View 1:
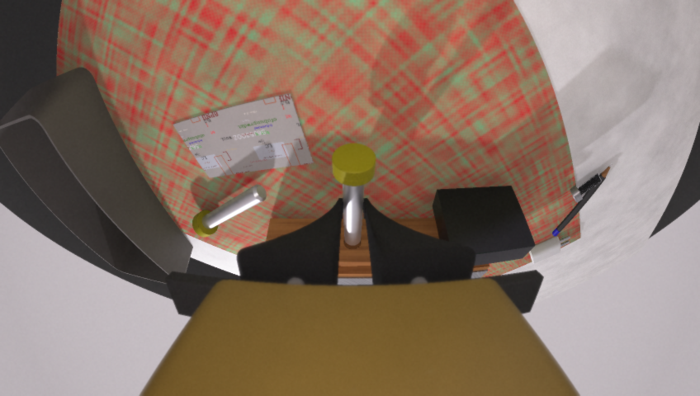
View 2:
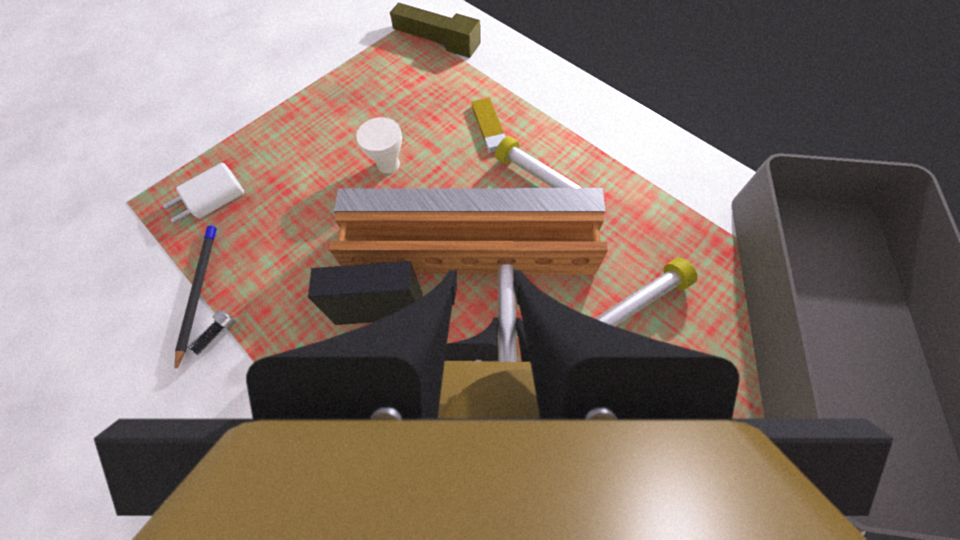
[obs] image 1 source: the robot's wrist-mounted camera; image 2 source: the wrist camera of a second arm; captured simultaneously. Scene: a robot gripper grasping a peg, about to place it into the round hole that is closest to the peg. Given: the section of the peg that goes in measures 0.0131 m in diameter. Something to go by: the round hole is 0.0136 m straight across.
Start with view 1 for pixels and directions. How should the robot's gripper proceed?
It's lined up and straight, so push it straight in.
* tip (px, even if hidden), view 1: [352, 239]
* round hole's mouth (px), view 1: [352, 241]
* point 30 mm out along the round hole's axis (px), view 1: [352, 221]
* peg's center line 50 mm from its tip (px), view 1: [353, 202]
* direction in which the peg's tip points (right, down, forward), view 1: [0.00, 0.61, 0.79]
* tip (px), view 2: [506, 265]
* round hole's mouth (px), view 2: [506, 261]
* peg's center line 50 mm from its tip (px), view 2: [506, 328]
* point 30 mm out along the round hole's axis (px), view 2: [506, 297]
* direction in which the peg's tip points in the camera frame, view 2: [0.02, -0.90, 0.44]
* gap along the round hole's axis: 3.5 mm
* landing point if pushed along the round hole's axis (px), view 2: [506, 261]
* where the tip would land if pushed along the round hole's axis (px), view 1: [352, 241]
